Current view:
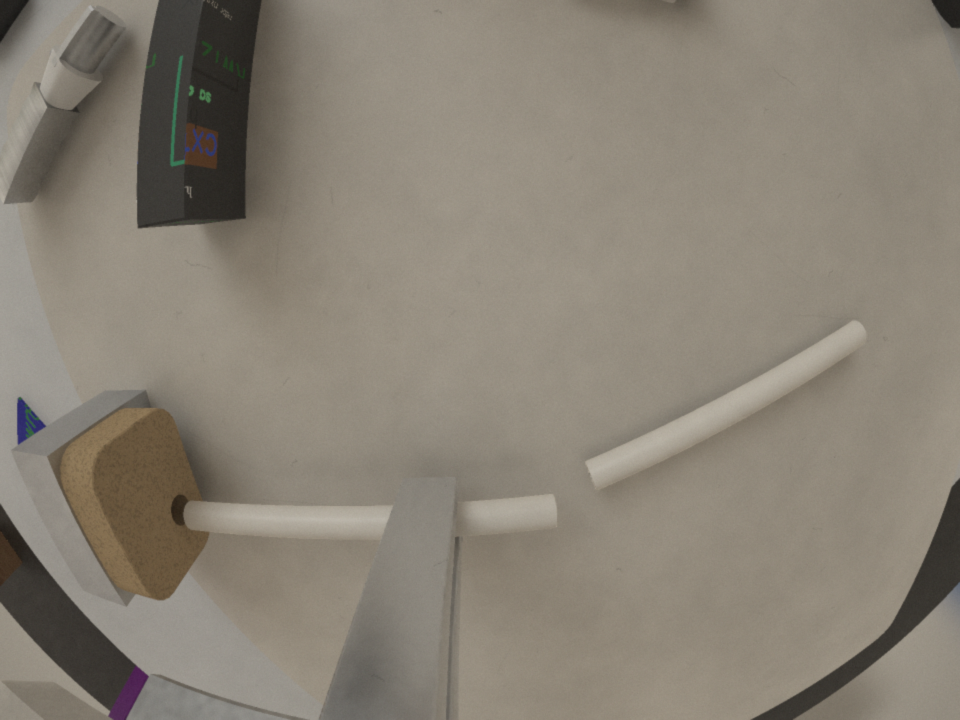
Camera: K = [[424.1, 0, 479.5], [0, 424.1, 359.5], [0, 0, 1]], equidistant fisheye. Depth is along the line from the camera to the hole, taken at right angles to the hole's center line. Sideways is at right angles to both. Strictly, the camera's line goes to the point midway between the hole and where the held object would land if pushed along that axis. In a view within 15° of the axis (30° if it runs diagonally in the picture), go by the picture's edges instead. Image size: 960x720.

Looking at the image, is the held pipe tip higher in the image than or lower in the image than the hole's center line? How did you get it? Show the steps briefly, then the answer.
Tip at [192, 515], hole at [180, 510]
Gap along the axis ≈ 2.5 mm
Pushed straight in, it lands at [186, 514]
Its miss has a component of 3.7 px toward the bottom of the picture
Scale that way ≈ 3.0 px/mm
Offset = 3.7 / 3.0 = 1.2 mm
Answer: lower
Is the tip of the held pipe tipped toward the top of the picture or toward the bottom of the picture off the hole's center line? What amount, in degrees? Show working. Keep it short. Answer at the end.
Tip at [192, 515]
50 mm back along its center line: [328, 522]
If it were straight, that would be at [328, 526]
The difference has a component of 3.9 px toward the top of the picture
At about 3.38 px/mm, that's 3.9 / 3.38 = 1.2 mm
Its rear end leans asin(1.2 / 50) = 1° that way, so its tip points toward the bottom of the picture
Answer: down, 1°
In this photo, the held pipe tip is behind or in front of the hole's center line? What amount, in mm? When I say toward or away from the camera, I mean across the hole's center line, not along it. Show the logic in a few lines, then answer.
Tip at [192, 515], hole at [180, 510]
Gap along the axis ≈ 2.5 mm
Pushed straight in, it lands at [186, 514]
Its miss has a component of 6.3 px away from the viewer
Scale that way ≈ 1.8 px/mm
Offset = 6.3 / 1.8 = 3.5 mm
Answer: behind, 3.5 mm
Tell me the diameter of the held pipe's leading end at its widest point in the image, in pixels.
29 px
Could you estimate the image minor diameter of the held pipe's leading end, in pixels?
17 px
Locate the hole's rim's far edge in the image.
[189, 511]
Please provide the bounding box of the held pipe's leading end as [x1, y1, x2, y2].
[183, 500, 200, 529]
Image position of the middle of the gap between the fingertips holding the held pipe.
[434, 502]
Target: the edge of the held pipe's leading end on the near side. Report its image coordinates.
[183, 514]
